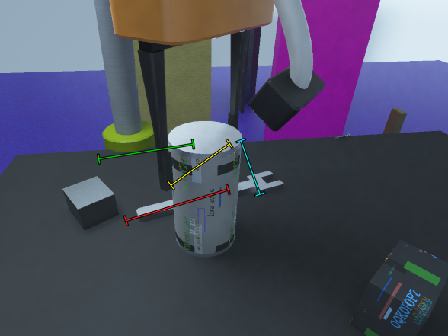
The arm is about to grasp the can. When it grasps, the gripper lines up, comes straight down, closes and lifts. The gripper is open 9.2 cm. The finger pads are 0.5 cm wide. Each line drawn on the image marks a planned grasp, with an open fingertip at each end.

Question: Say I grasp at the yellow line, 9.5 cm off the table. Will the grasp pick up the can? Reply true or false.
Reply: true
